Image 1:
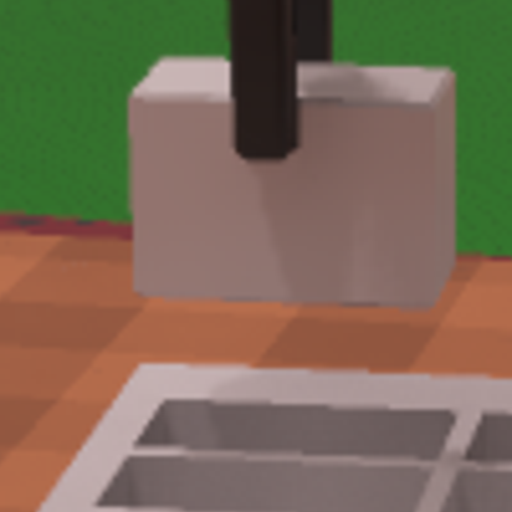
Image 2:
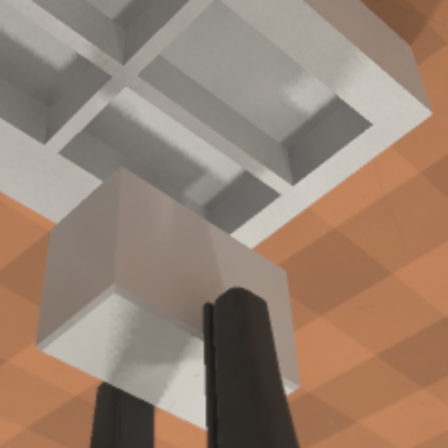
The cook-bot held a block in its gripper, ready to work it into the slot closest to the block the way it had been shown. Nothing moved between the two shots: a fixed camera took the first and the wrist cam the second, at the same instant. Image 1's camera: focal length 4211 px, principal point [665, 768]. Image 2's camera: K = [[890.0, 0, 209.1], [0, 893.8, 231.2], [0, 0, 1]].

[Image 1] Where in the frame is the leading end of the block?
[297, 284]
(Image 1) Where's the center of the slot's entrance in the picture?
[298, 428]
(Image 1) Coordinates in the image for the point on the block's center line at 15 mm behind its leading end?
[295, 171]
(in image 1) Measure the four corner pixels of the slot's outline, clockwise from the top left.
[164, 398], [460, 411], [438, 460], [132, 446]
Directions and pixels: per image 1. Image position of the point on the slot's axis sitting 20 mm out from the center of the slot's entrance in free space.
[295, 281]
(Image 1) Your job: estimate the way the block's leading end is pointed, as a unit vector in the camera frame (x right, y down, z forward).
[-0.02, 0.92, 0.39]
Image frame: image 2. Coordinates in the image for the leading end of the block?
[172, 247]
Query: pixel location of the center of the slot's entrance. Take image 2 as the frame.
[172, 174]
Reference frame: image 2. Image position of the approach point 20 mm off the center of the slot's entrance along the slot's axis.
[172, 249]
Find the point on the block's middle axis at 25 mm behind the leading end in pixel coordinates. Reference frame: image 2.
[171, 361]
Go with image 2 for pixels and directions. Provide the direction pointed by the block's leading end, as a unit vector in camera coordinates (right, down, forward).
[-0.03, -0.71, 0.70]
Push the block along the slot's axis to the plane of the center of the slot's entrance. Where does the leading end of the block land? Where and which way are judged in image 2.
[171, 174]
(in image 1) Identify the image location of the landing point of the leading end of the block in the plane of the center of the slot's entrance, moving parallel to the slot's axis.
[300, 428]
